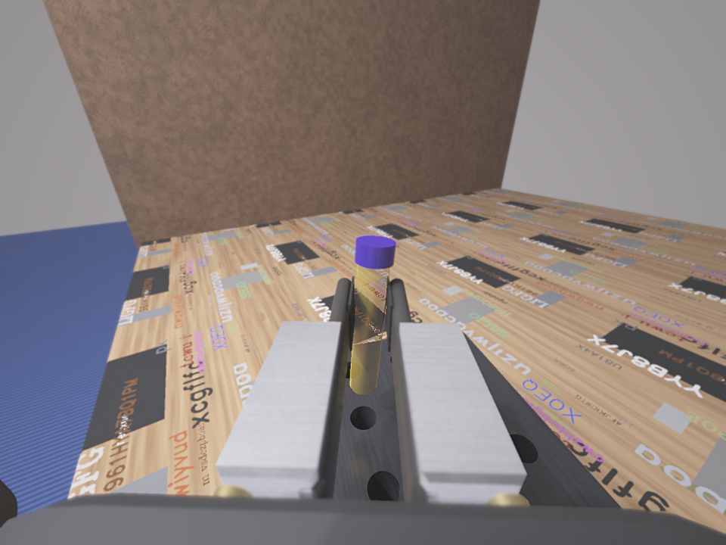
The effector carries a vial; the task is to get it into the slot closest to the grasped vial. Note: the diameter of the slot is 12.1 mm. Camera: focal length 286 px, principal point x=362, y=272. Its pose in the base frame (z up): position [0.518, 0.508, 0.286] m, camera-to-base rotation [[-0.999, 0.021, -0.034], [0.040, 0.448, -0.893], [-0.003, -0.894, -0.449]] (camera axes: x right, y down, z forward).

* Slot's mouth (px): x=363, y=417
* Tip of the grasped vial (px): x=363, y=385
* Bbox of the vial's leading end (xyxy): [351, 376, 375, 395]
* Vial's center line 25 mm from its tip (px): x=367, y=335
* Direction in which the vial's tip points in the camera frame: [-0.07, 0.92, 0.39]
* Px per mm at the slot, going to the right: 2.2
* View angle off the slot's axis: 36 degrees
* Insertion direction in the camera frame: [0.00, 0.89, 0.45]
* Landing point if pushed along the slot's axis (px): x=363, y=419
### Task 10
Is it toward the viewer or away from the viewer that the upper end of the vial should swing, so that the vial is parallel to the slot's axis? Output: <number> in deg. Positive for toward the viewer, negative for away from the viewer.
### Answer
4
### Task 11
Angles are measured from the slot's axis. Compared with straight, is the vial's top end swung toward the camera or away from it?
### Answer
The top end is swung away from the camera.
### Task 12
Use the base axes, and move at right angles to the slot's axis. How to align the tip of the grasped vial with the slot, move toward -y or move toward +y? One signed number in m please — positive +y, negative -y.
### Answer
-0.0009
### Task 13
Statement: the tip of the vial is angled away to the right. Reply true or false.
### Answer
false
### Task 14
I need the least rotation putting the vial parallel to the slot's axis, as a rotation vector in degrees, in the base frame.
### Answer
[-4, 4, 0]
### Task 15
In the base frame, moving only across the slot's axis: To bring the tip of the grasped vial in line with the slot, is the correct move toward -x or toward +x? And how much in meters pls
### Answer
0.0001 m -x
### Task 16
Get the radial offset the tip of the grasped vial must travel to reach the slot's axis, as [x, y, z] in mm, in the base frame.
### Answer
[-0.1, -0.9, 0.0]
